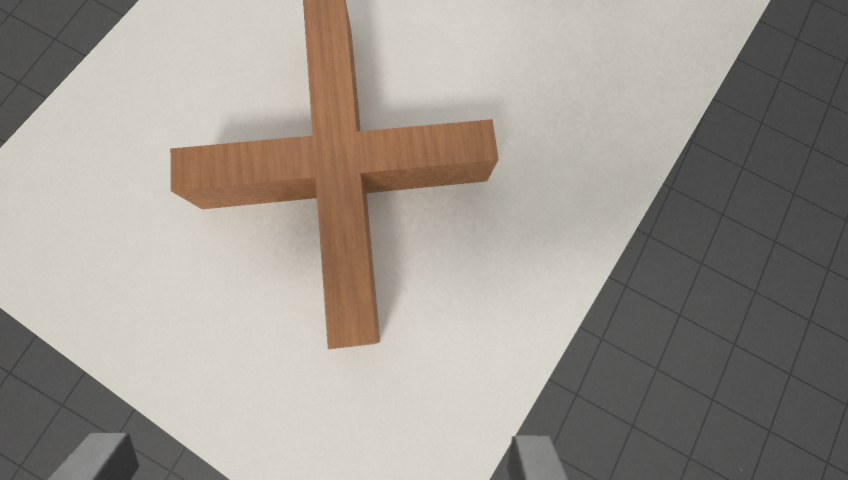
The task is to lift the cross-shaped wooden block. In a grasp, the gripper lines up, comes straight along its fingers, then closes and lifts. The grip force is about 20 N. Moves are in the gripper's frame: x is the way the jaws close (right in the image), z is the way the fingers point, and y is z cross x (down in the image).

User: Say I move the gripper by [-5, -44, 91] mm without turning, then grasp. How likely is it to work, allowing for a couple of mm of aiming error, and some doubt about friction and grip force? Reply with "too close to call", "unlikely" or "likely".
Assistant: too close to call
